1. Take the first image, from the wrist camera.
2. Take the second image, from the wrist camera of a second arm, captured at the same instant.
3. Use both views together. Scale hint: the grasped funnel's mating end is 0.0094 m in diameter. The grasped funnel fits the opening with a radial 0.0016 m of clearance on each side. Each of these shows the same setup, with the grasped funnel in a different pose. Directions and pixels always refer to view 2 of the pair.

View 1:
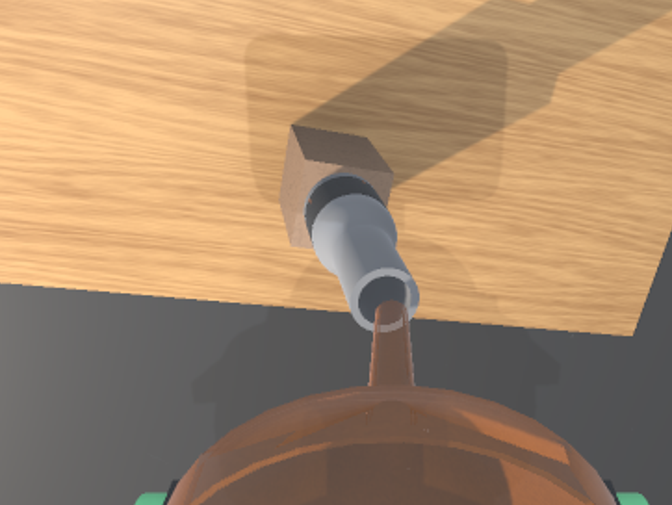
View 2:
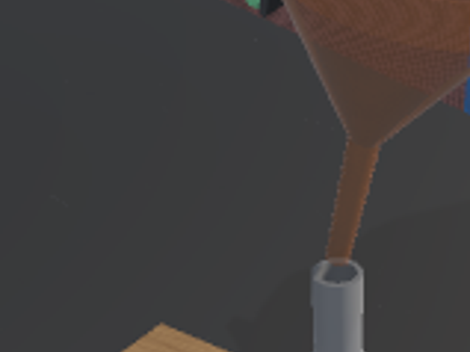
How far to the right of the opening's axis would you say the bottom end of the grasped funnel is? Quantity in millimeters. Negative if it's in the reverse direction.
0.0
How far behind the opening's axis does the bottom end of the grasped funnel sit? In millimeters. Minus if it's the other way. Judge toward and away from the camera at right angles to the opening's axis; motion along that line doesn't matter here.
+2.1
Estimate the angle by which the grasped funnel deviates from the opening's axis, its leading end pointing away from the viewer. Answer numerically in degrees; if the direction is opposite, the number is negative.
+4.0
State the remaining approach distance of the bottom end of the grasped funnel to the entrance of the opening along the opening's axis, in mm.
3.6 mm

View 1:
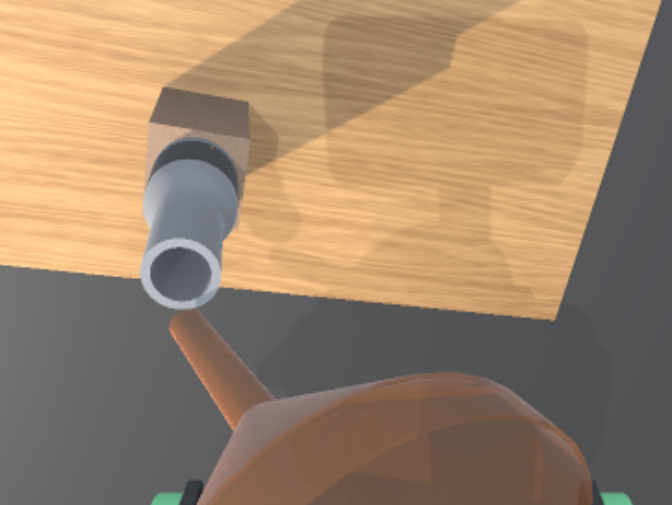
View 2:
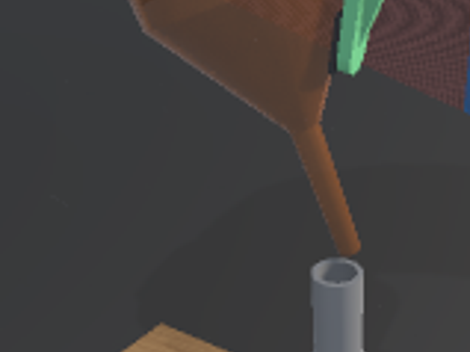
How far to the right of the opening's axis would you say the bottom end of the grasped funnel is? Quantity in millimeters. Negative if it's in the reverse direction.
+4.2
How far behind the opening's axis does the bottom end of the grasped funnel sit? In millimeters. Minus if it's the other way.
+10.3
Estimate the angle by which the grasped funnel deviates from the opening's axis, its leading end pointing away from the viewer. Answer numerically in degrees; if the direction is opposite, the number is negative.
-10.0
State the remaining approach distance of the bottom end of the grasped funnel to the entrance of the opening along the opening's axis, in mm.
1.6 mm
